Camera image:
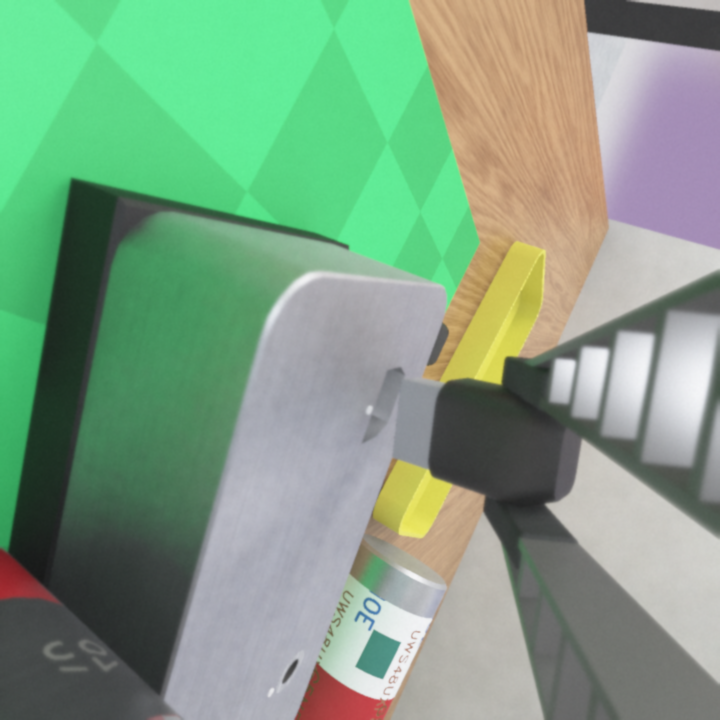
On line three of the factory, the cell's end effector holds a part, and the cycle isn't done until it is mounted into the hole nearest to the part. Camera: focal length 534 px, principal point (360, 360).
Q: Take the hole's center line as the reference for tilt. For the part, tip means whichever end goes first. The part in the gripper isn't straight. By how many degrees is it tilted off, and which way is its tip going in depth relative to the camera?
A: 15°, tip away from the camera
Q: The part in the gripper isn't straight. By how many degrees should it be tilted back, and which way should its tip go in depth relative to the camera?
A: 15°, tip toward the camera
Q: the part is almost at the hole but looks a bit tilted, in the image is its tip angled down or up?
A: its tip is angled down.
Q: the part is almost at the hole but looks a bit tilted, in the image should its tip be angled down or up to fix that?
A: its tip should be angled up.
